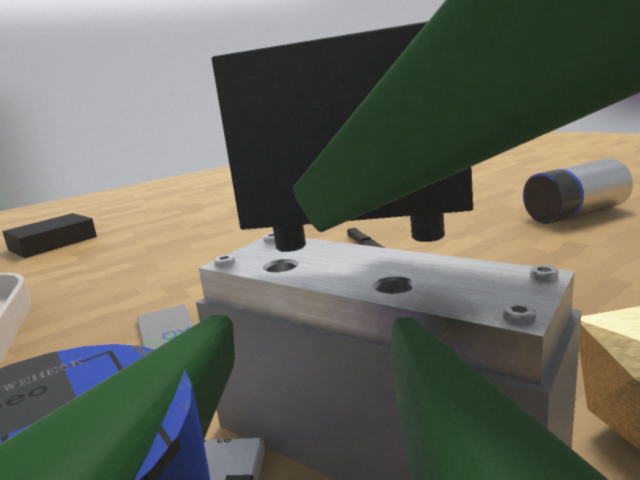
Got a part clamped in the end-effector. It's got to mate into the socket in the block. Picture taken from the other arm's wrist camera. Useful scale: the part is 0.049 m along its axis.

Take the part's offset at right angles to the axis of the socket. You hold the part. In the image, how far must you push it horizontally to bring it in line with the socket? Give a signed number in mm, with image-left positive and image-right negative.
+7.1 mm
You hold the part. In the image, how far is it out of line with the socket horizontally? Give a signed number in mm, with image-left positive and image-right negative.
-7.1 mm
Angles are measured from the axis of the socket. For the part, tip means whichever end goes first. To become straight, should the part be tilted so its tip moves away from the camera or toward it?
It should be tilted so its tip moves away from the camera.
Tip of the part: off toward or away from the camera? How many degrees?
Toward, 3°
